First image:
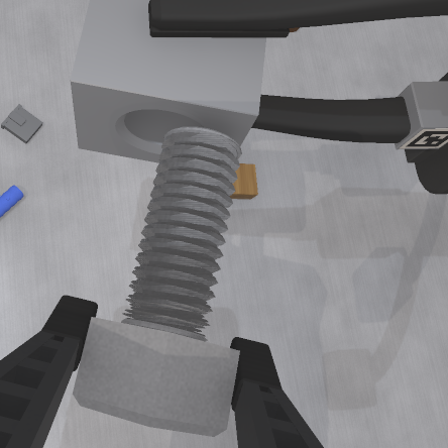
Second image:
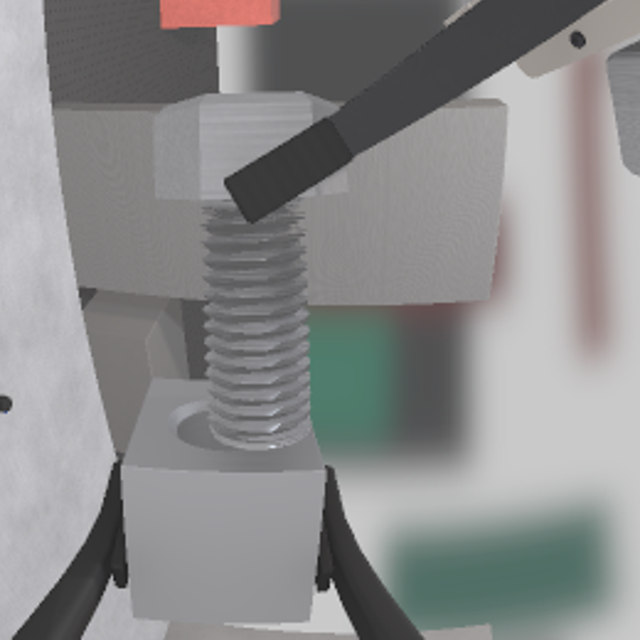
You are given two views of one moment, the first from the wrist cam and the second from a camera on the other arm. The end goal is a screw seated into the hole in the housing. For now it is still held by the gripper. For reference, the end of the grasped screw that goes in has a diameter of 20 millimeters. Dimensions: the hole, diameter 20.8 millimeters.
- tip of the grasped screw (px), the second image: (260, 429)
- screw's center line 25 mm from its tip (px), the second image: (256, 311)
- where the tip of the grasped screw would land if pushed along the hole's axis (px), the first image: (204, 130)
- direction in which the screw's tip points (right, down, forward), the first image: [0.22, -0.94, 0.28]
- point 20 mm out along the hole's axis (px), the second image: (228, 338)
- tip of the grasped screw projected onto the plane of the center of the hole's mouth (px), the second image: (259, 445)
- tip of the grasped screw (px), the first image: (202, 143)
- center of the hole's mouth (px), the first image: (162, 134)
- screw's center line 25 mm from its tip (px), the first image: (182, 240)

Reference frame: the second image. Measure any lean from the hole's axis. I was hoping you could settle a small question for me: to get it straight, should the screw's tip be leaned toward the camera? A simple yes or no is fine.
No

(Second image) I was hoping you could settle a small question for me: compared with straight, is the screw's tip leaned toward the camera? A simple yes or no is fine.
Yes
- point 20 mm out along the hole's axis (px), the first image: (150, 206)
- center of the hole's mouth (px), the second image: (226, 422)

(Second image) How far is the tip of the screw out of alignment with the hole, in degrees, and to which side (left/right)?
3 degrees, right

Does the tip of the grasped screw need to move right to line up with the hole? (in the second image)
no

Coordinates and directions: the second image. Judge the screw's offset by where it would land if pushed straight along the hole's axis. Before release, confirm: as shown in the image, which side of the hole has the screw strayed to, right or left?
Right

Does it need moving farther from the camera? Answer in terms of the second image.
Yes.

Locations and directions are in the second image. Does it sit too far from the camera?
No.
